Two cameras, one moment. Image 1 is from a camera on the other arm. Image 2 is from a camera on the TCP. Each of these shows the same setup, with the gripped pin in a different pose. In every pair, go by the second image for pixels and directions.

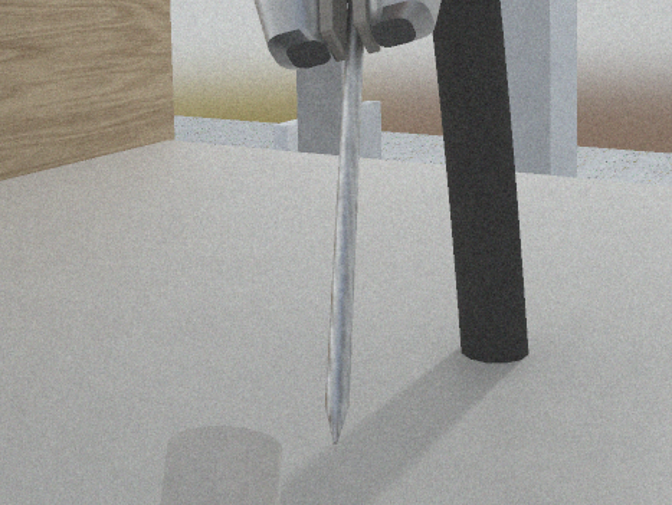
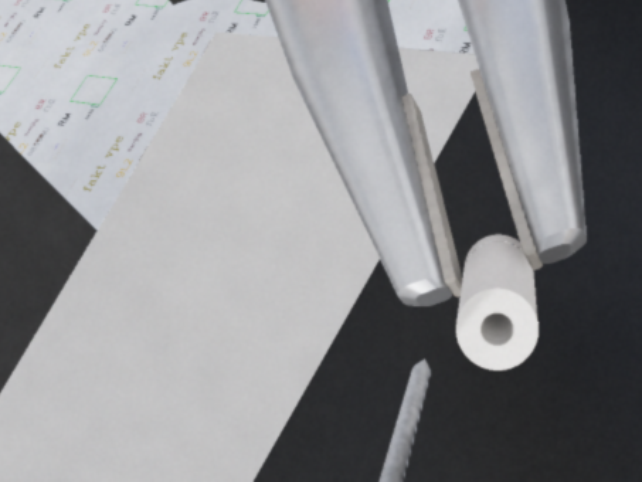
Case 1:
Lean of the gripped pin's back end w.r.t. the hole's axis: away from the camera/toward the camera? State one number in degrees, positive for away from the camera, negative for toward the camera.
2
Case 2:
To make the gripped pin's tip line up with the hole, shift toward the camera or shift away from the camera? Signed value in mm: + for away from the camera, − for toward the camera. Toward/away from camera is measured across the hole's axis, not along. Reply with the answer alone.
-5
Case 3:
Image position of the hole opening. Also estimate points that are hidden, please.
(497, 329)
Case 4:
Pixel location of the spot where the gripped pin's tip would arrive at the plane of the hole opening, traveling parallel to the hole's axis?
(424, 358)

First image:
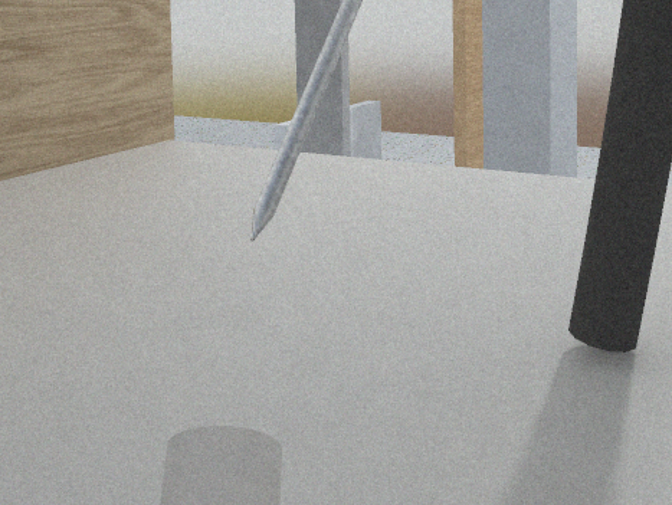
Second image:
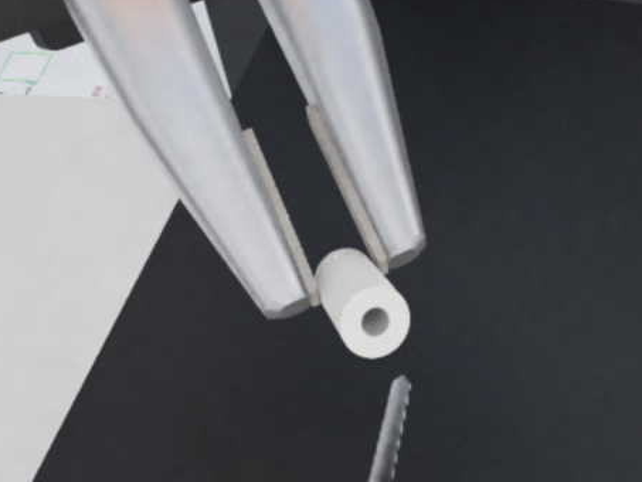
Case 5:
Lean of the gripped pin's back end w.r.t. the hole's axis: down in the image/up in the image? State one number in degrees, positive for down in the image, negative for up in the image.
2
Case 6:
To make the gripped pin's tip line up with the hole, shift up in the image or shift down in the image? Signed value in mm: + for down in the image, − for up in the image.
-1
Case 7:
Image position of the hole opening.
(375, 321)
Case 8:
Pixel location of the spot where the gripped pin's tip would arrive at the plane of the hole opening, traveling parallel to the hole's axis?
(368, 325)
